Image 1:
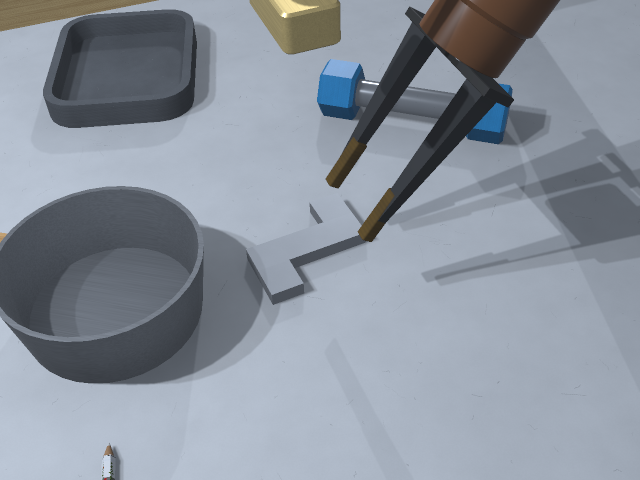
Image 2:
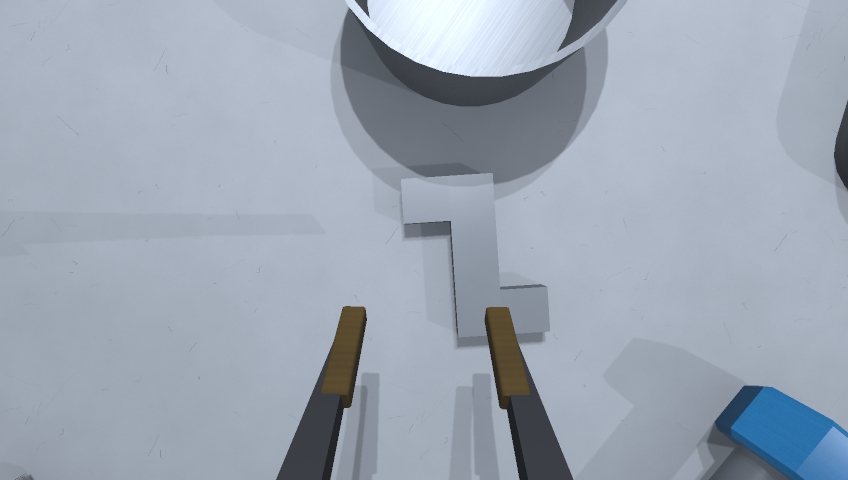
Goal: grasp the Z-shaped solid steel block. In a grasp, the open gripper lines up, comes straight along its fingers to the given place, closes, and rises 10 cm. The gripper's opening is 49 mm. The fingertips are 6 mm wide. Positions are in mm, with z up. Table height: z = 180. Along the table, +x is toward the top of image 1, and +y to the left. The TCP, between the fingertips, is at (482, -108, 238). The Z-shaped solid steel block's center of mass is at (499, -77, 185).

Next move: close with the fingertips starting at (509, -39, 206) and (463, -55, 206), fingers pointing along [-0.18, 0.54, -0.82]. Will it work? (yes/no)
no
